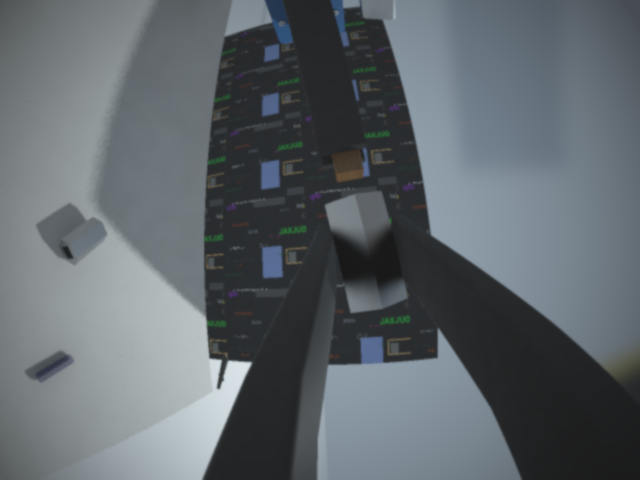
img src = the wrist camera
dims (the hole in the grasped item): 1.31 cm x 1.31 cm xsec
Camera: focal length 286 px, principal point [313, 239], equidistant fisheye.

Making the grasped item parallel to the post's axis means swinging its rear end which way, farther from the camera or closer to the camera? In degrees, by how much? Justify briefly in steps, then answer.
If it were straight, the grasped item would be seen about 77° from end-on
It's seen about 80° from end-on
Its rear end leans 80 - 77 = 3° farther from the camera, so its leading end points closer to the camera
So: 3 deg closer
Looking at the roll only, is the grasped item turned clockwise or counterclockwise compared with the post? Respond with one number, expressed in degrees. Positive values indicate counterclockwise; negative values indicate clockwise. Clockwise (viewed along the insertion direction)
-3
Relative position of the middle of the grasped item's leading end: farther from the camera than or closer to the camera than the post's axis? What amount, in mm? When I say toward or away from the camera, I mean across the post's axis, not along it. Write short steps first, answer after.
Leading end at [352, 200], post at [350, 175]
Gap along the axis ≈ 12.9 mm
Pushed straight on, it lands at [346, 173]
Its miss has a component of 3.4 px closer to the camera
Scale that way ≈ 0.68 px/mm
Offset = 3.4 / 0.68 = 5.0 mm
So: 5.0 mm closer
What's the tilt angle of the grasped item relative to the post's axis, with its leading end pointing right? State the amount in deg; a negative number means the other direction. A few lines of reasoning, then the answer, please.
Leading end at [352, 200]
30 mm back along its center line: [369, 268]
If it were straight, that would be at [364, 269]
The difference has a component of 4.6 px right
At about 2.35 px/mm, that's 4.6 / 2.35 = 2.0 mm
Its rear end leans asin(2.0 / 30) = 4° that way, so its leading end points left
So: -4
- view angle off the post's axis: 72 deg
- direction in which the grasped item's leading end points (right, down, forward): [-0.23, -0.97, 0.08]
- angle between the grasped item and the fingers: 65 deg
